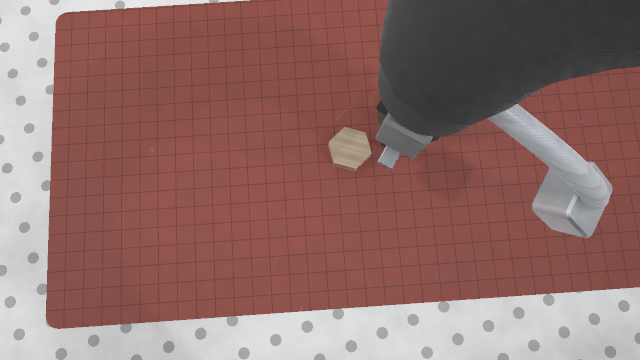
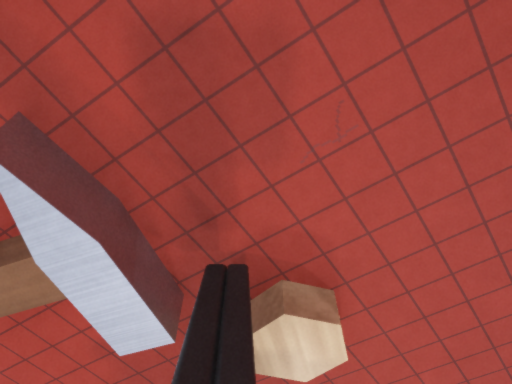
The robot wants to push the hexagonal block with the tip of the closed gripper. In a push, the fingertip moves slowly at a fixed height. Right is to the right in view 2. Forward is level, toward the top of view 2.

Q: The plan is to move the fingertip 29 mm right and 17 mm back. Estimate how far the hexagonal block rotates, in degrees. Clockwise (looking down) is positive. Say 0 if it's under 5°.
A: 45

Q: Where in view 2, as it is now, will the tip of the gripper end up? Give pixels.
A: [318, 316]

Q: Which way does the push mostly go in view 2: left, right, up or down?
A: right

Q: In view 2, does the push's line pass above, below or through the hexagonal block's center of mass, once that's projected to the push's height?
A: Above it

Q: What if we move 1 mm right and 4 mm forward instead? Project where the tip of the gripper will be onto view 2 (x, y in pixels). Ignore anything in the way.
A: [232, 270]

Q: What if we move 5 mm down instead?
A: [229, 267]

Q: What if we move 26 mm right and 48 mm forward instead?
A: [324, 141]

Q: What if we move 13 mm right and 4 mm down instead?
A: [271, 271]
